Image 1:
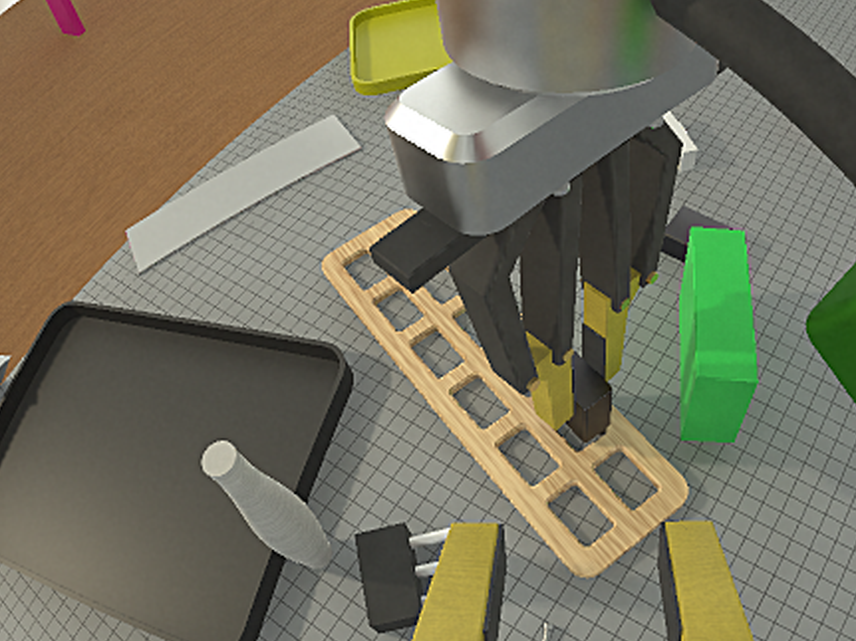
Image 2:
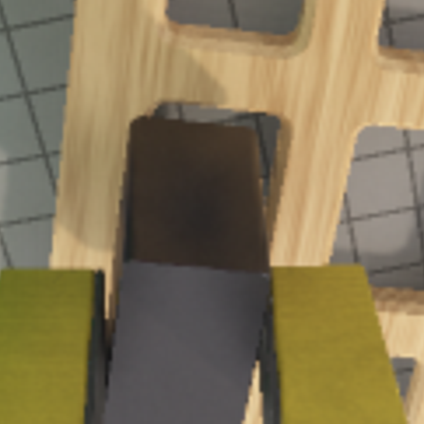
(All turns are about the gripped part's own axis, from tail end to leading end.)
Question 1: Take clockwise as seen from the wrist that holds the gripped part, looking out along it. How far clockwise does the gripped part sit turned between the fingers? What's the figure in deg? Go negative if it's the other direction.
8
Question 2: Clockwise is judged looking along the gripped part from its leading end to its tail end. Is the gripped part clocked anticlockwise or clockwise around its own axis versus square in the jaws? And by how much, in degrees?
anticlockwise, 8°
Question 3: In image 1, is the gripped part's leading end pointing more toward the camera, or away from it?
away
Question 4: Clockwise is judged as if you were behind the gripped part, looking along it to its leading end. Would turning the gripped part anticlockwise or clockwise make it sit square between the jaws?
anticlockwise
